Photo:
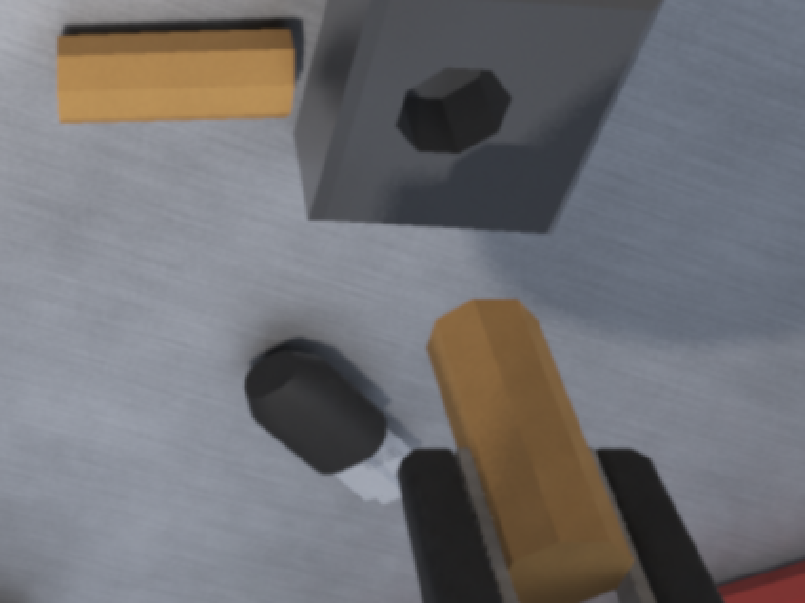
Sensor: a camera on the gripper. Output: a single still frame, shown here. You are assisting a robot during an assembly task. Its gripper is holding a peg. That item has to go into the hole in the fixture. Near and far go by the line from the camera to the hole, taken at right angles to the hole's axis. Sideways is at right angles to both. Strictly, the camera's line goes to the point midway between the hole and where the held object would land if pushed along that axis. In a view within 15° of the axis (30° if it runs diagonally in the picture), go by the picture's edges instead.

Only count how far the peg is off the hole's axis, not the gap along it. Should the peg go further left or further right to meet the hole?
right
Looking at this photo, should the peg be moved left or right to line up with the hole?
It should be moved right.
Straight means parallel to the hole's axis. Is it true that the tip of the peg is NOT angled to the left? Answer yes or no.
no
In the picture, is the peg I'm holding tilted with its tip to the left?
Yes
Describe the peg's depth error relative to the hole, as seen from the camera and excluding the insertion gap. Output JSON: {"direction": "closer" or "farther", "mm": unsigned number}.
{"direction": "farther", "mm": 6.9}
